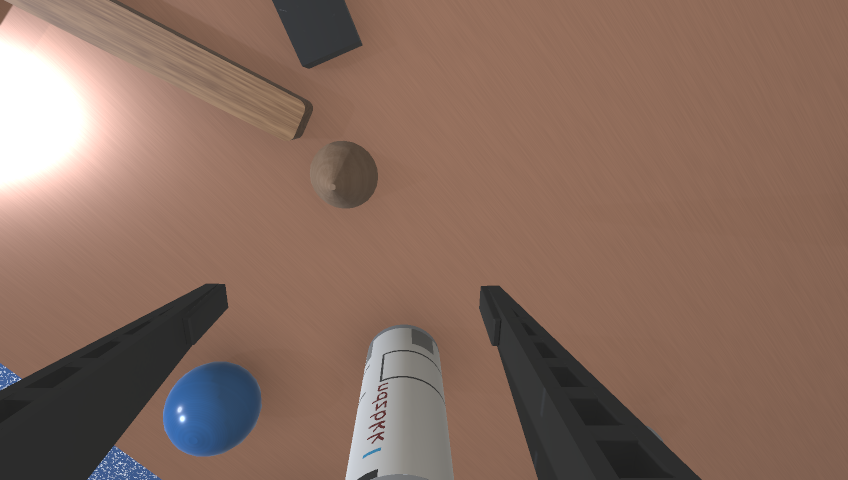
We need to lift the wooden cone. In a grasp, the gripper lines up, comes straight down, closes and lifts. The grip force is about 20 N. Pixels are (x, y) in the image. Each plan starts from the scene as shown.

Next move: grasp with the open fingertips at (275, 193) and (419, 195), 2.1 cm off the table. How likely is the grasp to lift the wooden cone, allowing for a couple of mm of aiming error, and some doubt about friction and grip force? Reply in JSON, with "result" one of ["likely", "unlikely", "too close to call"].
{"result": "too close to call"}

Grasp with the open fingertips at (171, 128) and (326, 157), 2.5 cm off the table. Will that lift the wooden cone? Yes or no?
No

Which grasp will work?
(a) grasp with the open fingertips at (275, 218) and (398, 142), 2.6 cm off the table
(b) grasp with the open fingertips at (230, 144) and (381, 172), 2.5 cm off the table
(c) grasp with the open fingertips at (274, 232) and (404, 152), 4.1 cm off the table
(a)
